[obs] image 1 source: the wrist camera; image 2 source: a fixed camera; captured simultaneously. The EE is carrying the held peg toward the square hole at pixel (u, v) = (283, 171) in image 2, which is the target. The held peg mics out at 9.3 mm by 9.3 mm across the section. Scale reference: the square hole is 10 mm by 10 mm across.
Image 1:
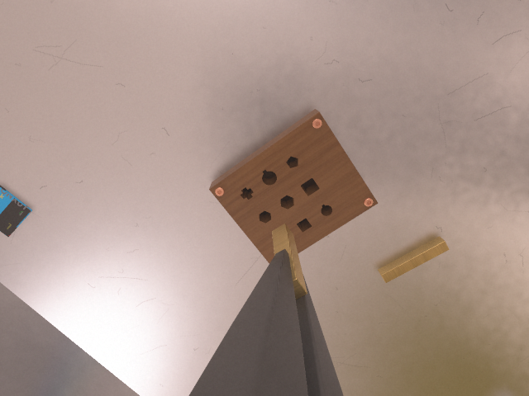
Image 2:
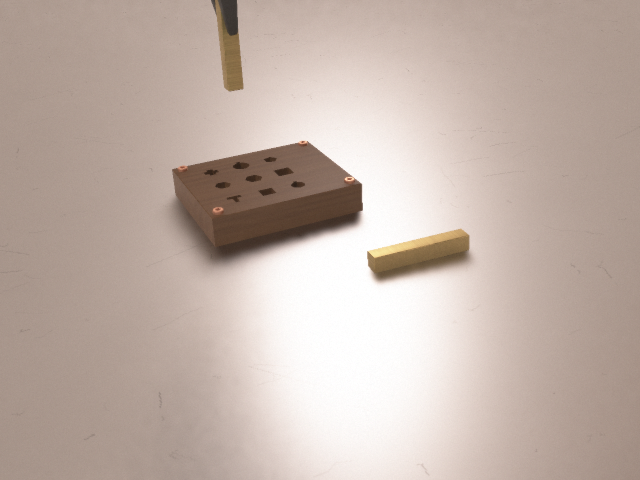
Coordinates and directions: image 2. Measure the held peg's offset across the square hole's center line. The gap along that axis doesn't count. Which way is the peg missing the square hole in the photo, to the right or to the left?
It's missing it to the left.

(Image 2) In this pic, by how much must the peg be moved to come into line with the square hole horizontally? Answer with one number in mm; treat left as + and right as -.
-25.1 mm

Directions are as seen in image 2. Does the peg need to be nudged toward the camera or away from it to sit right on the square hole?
Away from it
